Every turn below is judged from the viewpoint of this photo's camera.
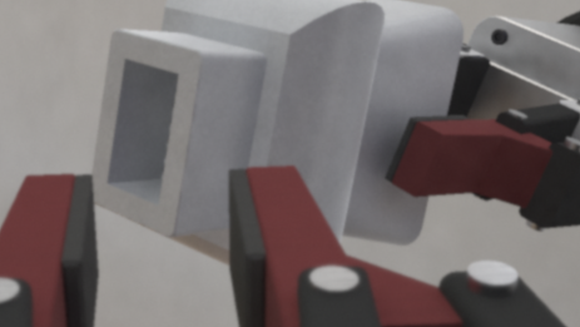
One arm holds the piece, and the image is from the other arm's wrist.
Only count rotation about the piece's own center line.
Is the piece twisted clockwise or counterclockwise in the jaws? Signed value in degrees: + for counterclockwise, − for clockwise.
+12
